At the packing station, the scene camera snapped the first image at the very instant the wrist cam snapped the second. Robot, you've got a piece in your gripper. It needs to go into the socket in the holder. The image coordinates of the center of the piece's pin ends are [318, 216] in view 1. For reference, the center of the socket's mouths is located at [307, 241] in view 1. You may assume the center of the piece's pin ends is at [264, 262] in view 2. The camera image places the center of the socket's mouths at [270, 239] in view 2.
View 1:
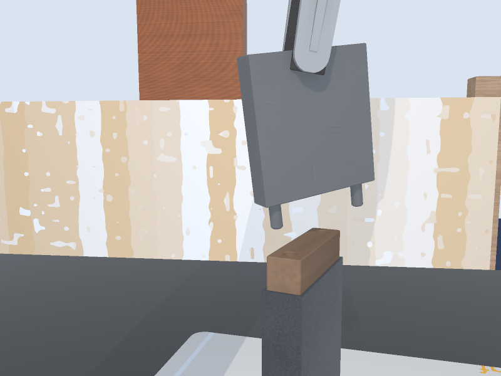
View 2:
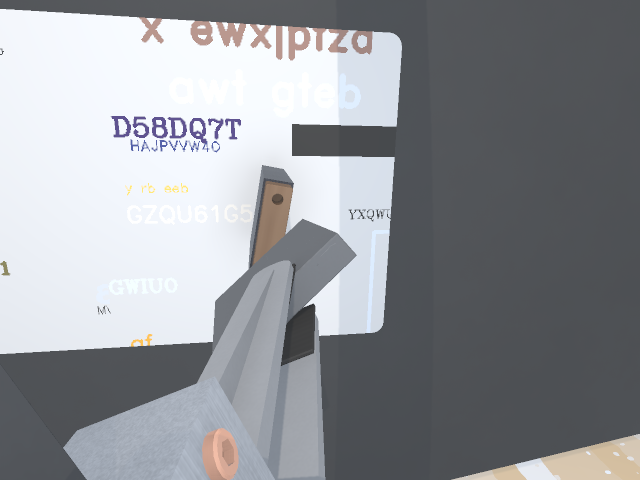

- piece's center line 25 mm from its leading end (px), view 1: [313, 161]
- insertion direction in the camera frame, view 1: [0.00, 0.99, 0.13]
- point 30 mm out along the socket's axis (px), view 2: [273, 256]
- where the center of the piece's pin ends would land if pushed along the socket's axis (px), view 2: [264, 256]
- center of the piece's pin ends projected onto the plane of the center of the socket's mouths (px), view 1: [318, 237]
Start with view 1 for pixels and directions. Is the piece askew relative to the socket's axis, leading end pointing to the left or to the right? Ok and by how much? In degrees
right, 6°
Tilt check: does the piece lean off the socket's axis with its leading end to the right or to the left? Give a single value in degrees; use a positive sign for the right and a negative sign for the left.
+6
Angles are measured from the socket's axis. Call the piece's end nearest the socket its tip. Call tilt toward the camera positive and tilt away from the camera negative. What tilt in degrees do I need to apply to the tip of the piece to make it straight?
+7°
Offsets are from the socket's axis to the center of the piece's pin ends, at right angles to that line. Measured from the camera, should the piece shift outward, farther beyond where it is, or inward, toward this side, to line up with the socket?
Inward
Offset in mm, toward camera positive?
-8.7 mm
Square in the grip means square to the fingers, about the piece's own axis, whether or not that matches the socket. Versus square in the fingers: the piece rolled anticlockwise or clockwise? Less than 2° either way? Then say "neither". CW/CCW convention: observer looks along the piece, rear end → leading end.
anticlockwise
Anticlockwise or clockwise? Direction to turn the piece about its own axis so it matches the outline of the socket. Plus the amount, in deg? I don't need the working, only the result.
anticlockwise, 38°
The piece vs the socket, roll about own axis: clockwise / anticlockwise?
clockwise
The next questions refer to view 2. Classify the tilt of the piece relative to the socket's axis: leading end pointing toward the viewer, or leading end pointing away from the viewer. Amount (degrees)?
away, 7°
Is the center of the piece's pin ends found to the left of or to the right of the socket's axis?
left
